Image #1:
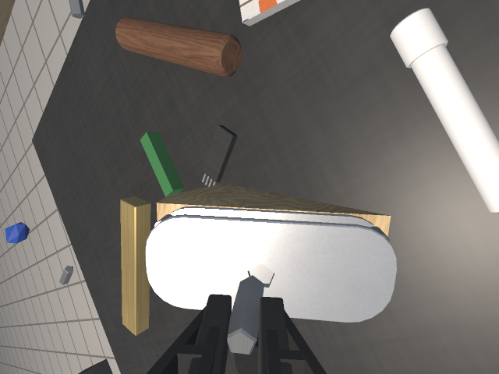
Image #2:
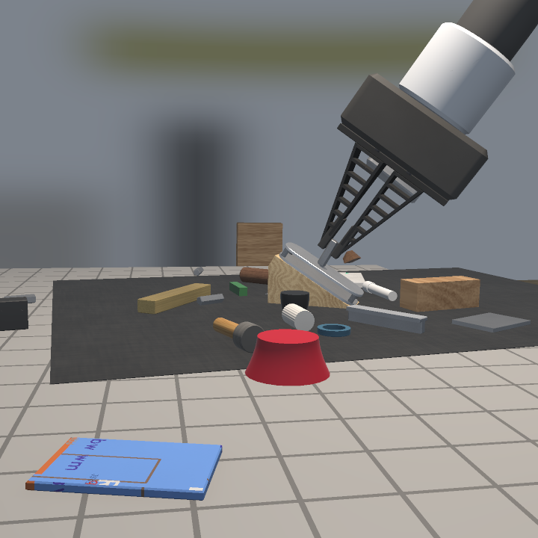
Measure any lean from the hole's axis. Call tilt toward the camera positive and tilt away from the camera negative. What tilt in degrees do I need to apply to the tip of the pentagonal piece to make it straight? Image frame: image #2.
+2°

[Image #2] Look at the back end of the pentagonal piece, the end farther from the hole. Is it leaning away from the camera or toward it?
Toward it

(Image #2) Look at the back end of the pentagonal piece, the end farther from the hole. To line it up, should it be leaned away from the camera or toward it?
Away

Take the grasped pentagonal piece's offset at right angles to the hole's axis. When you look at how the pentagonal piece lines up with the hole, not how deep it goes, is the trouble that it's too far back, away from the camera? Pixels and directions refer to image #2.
No

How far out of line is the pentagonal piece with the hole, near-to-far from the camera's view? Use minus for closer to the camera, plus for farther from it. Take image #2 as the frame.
-2 mm

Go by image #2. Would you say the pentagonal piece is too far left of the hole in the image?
Yes

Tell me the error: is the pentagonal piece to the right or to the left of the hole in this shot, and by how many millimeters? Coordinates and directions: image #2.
To the left, 3 millimeters

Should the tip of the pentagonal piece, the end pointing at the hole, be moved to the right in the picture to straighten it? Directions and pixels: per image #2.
No
